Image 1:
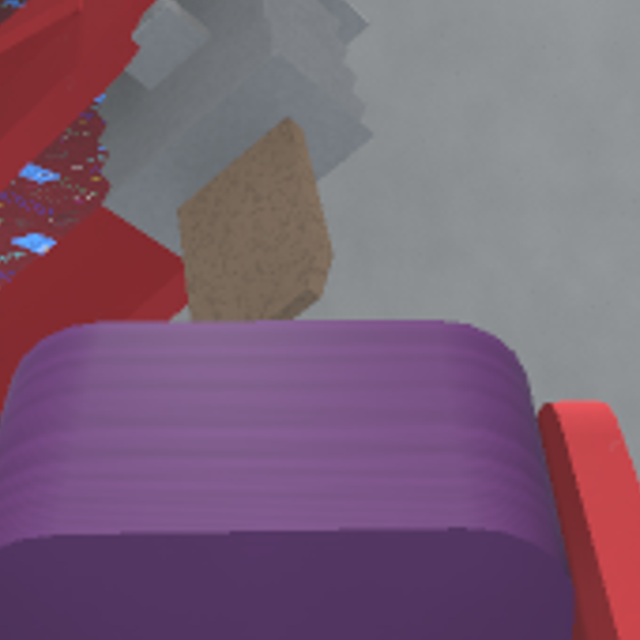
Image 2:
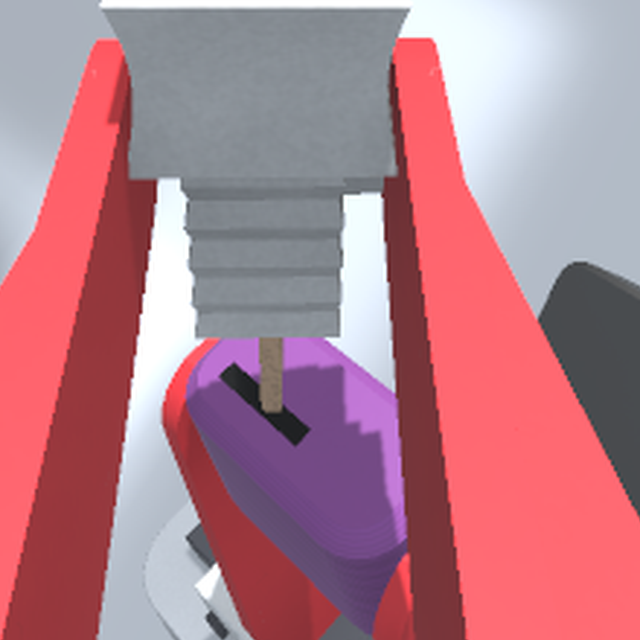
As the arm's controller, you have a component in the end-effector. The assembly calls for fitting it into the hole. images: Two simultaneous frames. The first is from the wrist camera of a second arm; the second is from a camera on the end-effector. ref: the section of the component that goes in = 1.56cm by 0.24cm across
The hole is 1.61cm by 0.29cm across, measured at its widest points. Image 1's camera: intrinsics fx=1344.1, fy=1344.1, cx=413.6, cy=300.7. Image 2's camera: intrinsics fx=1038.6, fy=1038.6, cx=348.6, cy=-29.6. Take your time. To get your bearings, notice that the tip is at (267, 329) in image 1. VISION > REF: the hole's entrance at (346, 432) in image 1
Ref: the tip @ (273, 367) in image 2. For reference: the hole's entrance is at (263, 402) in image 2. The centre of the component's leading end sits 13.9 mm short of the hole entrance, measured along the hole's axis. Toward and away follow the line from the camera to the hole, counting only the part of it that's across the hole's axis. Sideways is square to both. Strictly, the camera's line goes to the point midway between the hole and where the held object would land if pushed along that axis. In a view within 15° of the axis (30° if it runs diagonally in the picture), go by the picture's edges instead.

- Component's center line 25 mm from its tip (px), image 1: (237, 158)
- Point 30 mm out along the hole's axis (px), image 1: (339, 236)
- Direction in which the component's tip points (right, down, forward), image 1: [0.20, 0.68, -0.70]
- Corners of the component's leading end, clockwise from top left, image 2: (267, 327), (281, 327), (280, 411), (265, 411)
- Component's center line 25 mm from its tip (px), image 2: (270, 229)
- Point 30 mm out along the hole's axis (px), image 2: (202, 257)
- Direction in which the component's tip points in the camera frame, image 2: [-0.03, 0.82, 0.58]
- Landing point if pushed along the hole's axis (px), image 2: (298, 430)
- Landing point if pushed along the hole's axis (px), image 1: (263, 430)
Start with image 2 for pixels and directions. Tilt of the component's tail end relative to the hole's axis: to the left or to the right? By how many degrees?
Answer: 12° right
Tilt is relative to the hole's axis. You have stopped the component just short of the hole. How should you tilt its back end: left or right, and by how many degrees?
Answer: Left, 12°
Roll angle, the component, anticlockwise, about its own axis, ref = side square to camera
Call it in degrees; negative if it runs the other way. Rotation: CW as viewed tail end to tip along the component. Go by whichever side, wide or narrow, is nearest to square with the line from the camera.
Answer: -3
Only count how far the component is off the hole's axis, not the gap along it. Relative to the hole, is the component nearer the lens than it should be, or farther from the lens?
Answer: Nearer
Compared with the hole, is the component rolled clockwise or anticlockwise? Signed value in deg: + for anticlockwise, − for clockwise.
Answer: -43
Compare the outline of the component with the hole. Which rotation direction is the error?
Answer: Clockwise
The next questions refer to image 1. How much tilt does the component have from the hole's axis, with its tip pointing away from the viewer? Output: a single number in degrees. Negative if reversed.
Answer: 9
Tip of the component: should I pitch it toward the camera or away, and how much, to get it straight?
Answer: Toward, 9°
